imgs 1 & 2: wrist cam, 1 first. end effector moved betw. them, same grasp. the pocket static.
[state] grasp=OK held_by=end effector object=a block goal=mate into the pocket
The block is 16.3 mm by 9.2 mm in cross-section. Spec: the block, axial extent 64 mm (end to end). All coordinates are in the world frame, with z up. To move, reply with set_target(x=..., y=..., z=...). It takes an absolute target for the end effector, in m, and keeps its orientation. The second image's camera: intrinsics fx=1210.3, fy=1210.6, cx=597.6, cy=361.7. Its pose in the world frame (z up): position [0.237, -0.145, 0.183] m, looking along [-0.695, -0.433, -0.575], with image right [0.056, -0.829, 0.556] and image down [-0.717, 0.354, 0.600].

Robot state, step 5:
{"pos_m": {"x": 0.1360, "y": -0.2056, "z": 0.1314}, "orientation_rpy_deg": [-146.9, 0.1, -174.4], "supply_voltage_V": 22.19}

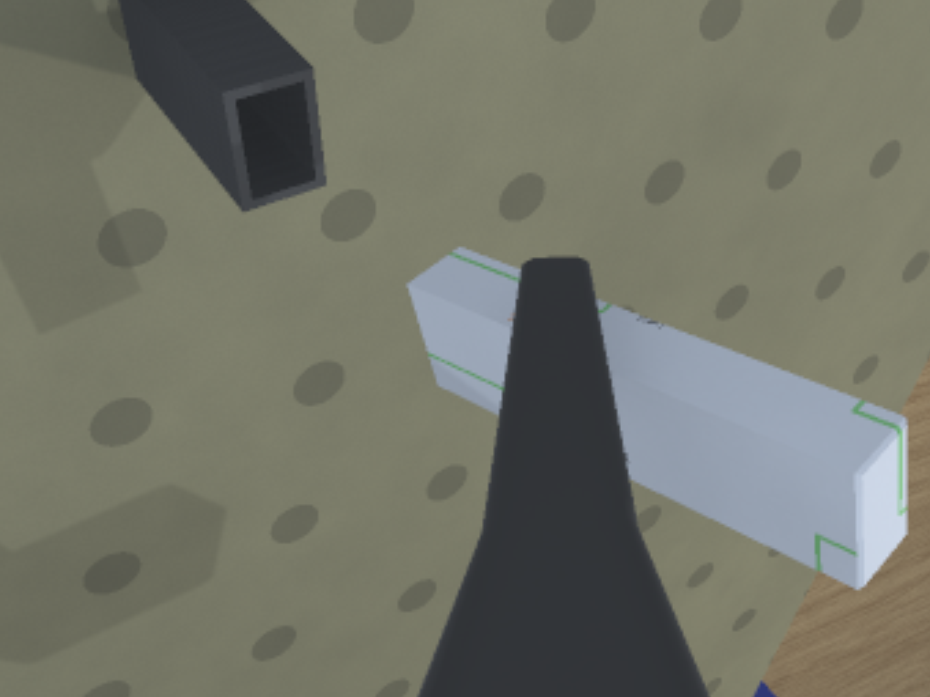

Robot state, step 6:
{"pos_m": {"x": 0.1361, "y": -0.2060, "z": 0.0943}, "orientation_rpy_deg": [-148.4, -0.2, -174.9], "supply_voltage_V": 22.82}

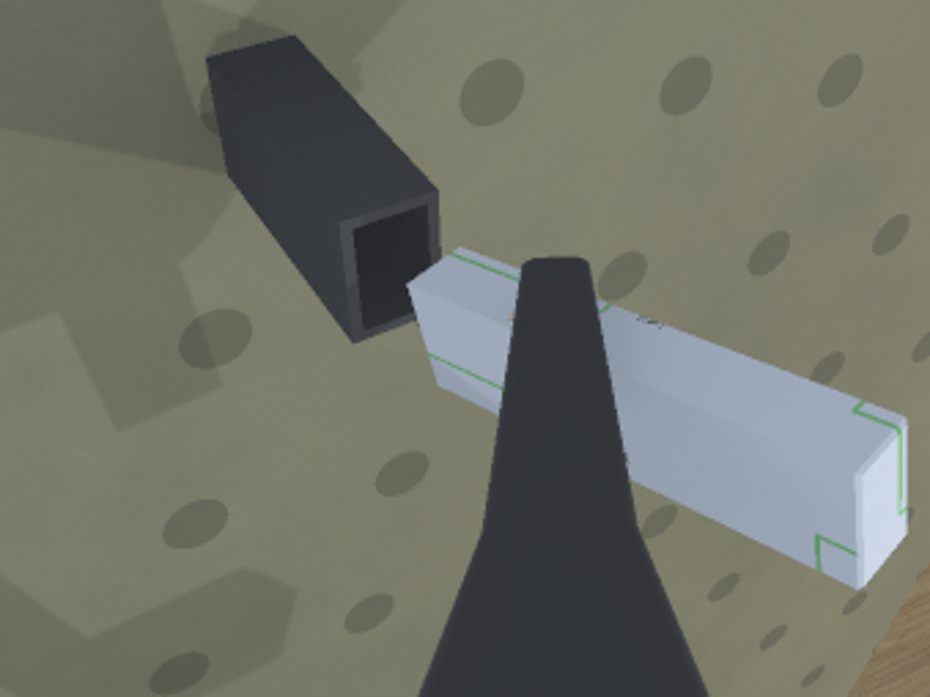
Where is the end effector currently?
{"x": 0.1361, "y": -0.2060, "z": 0.0943}
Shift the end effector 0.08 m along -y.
set_target(x=0.1361, y=-0.2860, z=0.0943)
